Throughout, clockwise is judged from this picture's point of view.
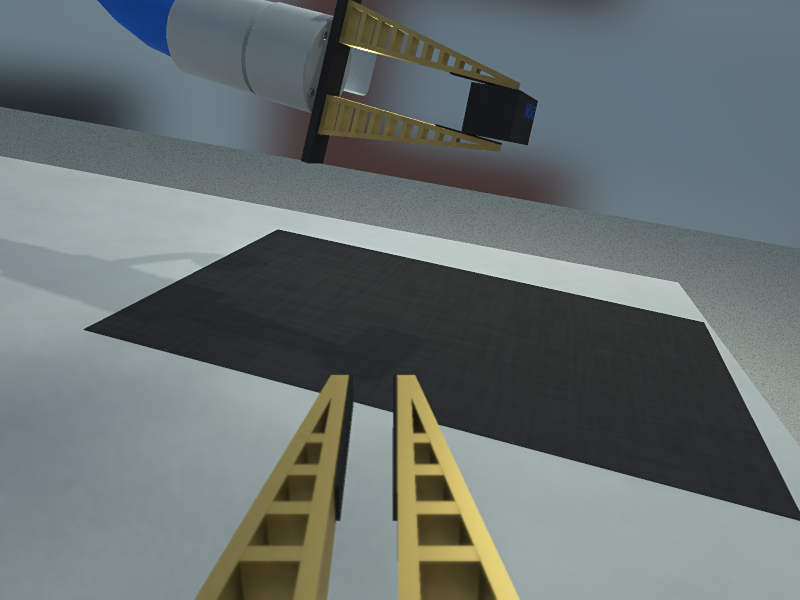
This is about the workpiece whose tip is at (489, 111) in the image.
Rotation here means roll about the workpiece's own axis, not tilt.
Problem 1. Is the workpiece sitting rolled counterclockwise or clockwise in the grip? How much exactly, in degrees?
5.1° counterclockwise
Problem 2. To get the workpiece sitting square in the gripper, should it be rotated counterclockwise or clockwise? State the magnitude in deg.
5.1° clockwise
